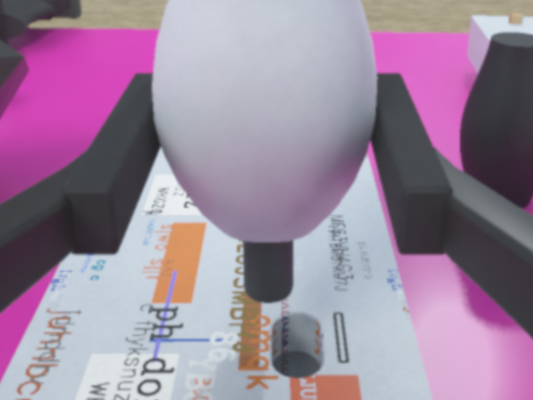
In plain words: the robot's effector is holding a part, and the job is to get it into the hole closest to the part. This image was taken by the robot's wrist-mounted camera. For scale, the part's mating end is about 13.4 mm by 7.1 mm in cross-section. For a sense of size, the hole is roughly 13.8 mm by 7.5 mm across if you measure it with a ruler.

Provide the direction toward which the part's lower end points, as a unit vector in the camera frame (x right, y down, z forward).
[0.00, 0.94, 0.35]

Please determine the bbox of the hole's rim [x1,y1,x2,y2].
[271, 313, 323, 376]

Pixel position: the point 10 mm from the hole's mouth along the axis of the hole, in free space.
[297, 285]

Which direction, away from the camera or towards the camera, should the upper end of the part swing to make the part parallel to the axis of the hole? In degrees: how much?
0°

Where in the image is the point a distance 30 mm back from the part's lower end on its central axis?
[266, 82]

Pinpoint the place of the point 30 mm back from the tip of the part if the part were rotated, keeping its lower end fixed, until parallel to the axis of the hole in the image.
[268, 82]

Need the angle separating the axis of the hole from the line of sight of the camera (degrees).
50°

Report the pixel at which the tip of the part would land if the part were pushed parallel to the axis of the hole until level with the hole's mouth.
[269, 330]

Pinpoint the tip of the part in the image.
[269, 276]

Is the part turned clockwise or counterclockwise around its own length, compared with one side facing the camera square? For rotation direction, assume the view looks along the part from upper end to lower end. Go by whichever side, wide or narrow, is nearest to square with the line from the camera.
Clockwise

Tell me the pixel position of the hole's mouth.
[296, 342]

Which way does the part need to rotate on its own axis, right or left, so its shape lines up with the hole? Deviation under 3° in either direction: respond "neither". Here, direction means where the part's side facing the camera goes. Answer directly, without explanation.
neither

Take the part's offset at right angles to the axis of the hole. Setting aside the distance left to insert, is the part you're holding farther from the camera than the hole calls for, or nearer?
Farther

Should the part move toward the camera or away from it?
toward

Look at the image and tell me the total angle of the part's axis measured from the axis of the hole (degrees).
0°
